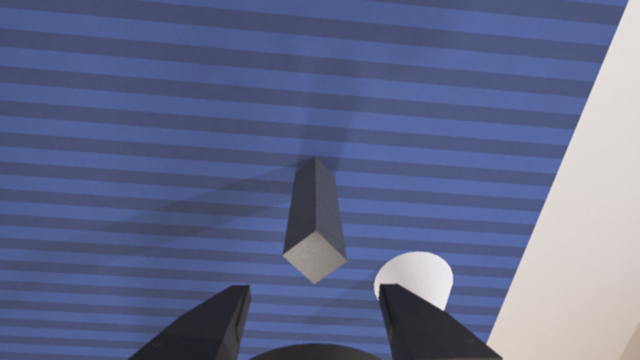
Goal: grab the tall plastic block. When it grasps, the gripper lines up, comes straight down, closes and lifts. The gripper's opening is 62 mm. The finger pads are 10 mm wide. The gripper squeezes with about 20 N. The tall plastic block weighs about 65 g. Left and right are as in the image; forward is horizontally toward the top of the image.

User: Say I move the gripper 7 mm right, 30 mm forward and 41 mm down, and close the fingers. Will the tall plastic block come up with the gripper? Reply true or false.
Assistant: false
